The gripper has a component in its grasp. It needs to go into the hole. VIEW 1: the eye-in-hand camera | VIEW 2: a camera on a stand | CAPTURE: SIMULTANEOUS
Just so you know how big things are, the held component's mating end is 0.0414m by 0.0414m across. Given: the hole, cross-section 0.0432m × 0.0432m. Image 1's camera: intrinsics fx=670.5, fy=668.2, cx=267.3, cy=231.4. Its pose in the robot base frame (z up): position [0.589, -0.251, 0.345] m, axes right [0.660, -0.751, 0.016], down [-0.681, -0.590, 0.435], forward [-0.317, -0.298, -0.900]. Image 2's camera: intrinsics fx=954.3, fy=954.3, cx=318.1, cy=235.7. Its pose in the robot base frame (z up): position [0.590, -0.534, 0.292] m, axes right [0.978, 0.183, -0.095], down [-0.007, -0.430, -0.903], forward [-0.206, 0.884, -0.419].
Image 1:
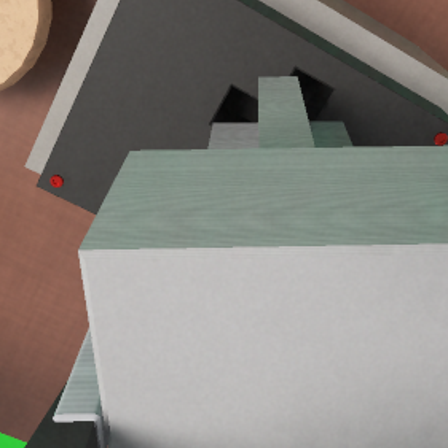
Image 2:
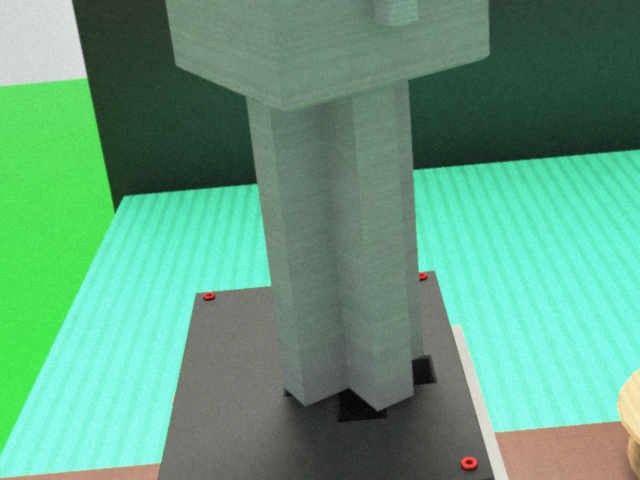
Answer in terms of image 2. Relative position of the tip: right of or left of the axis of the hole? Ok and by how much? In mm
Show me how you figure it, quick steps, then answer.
Tip at (355, 370), hole at (358, 375)
Gap along the axis ≈ 1.4 mm
Pushed straight in, it lands at (355, 374)
Its miss has a component of 3.3 px left
Scale that way ≈ 3.39 px/mm
Offset = 3.3 / 3.39 = 1.0 mm
Answer: left, 1.0 mm

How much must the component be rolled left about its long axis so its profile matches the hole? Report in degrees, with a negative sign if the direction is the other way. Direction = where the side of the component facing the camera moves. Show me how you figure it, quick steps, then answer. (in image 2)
Across its tip, its midline runs from (294, 396) to (411, 346)
Matched to the hole, that would run from (285, 377) to (425, 364)
So it's rolled about 30° right
Answer: 30

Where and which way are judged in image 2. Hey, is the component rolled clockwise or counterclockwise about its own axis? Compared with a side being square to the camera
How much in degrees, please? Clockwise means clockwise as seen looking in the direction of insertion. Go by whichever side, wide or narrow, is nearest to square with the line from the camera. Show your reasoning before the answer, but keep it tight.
Across its tip, its midline runs from (294, 396) to (411, 346)
Square to the camera, that would run from (285, 377) to (425, 364)
So it's rolled about 30° counterclockwise
Answer: counterclockwise, 30°

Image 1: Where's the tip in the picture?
(278, 140)

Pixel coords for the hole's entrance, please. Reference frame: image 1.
(280, 137)

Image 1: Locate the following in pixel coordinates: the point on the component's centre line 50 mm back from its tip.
(283, 201)

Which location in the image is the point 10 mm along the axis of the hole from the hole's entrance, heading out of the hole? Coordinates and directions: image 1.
(281, 147)

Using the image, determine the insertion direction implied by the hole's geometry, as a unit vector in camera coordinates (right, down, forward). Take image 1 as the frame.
[-0.02, -0.43, 0.90]

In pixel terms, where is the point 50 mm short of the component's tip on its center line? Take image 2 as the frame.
(340, 216)

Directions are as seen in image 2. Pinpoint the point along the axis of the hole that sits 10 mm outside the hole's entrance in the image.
(356, 346)

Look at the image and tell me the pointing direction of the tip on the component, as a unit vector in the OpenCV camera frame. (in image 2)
[0.10, 0.90, 0.42]

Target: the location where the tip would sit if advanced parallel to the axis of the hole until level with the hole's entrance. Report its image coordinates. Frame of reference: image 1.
(277, 139)
